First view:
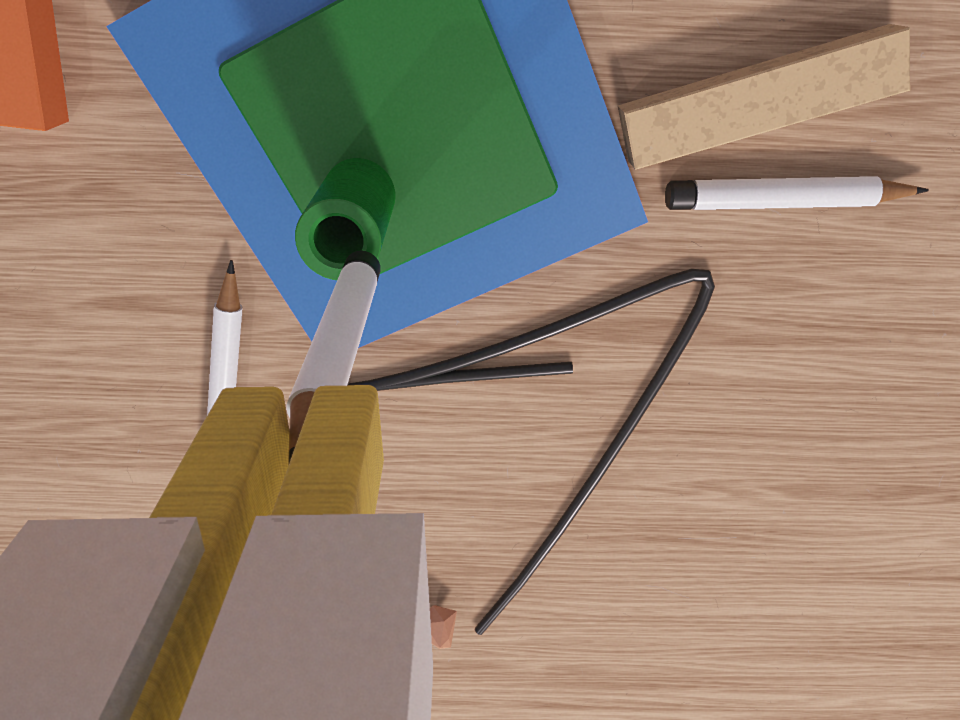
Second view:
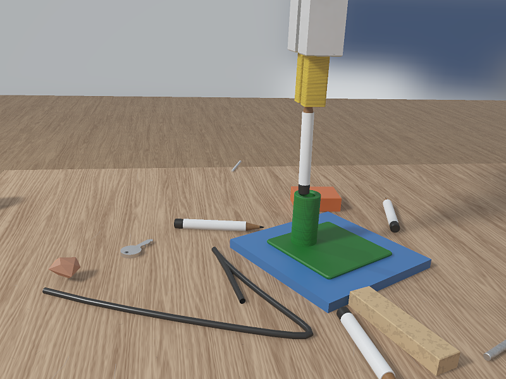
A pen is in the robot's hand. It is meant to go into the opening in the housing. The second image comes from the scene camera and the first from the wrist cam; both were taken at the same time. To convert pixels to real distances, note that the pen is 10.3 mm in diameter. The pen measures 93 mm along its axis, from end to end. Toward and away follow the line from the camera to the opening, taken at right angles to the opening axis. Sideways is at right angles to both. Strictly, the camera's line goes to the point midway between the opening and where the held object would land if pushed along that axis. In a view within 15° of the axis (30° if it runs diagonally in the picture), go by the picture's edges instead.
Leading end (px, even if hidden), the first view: (363, 266)
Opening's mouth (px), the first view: (337, 241)
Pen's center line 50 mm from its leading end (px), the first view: (333, 351)
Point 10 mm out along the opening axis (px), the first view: (332, 253)
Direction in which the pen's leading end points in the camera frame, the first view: [0.00, -0.50, 0.87]
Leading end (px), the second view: (303, 193)
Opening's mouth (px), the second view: (307, 193)
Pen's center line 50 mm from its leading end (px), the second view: (306, 139)
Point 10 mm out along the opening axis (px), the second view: (308, 183)
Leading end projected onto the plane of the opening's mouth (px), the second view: (303, 196)
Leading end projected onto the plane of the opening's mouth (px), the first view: (364, 262)
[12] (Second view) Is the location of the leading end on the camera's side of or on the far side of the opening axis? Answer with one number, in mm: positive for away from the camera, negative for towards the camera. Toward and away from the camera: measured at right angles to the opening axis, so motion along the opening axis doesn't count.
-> -8.8
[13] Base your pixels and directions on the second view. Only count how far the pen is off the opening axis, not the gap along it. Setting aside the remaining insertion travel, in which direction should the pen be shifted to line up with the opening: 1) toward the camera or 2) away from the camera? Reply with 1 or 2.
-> 2
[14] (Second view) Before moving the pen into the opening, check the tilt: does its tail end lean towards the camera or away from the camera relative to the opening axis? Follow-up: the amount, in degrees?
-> 0°
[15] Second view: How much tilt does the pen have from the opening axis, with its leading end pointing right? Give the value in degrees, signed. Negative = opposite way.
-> 1
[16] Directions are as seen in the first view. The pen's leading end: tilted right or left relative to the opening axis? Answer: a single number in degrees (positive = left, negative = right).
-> 0
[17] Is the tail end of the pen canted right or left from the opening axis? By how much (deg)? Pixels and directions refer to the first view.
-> 0°
